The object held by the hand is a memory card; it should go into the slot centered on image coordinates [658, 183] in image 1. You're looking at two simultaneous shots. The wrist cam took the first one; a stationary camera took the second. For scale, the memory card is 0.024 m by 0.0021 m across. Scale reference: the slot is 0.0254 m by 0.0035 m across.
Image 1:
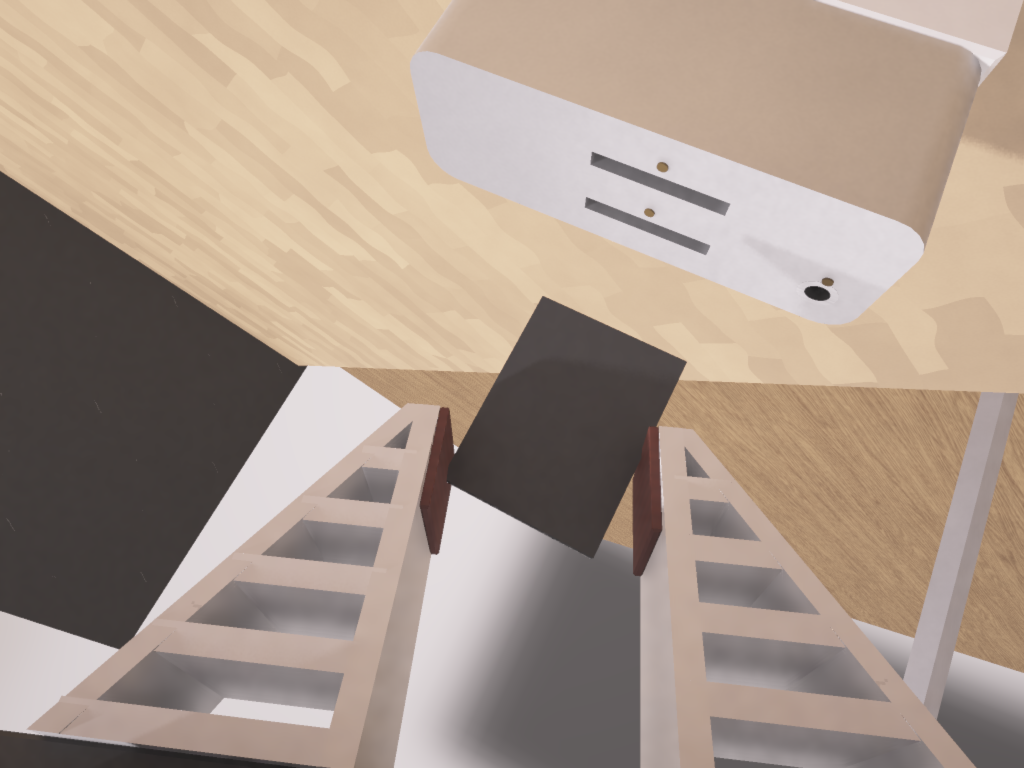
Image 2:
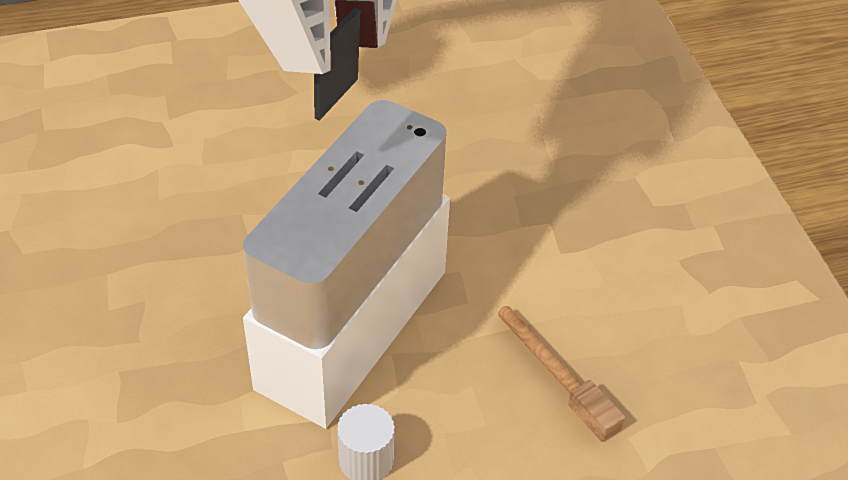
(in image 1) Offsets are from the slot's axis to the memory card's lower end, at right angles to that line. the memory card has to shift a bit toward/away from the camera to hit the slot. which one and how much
away, 4 mm
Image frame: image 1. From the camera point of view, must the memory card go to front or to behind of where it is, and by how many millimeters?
To behind, 4 mm
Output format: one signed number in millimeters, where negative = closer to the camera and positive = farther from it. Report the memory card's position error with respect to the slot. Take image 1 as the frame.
-4
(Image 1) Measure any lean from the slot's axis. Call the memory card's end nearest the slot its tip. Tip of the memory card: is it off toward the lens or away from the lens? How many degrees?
Toward the lens, 4°
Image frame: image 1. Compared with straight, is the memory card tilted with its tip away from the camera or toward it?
It's tilted with its tip toward the camera.
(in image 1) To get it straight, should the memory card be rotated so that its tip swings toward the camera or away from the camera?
Away from the camera
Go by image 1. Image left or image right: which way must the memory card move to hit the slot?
Image left
